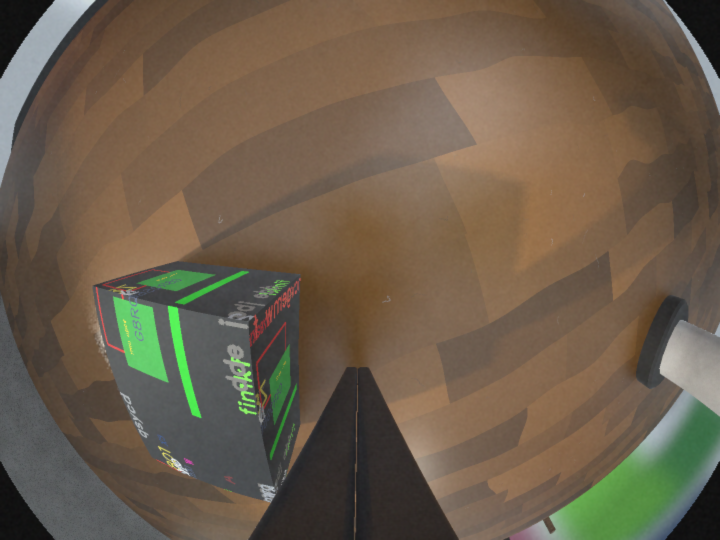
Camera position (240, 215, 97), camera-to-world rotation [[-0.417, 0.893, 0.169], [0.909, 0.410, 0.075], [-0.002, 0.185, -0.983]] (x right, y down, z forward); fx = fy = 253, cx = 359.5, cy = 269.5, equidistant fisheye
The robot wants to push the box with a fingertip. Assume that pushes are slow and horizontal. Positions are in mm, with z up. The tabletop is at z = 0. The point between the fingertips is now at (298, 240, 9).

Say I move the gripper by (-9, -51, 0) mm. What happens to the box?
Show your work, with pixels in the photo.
The push goes from (357, 380) to (249, 311).
In the photo, it goes mostly left.
The center of mass is at (210, 379). Projected to the push's height, it's at (227, 360).
The push's line passes above the center of mass.
Pushing left, above the center of mass, turns it counterclockwise.
Answer: It slides, and turns counterclockwise by about 30° (seen from above).
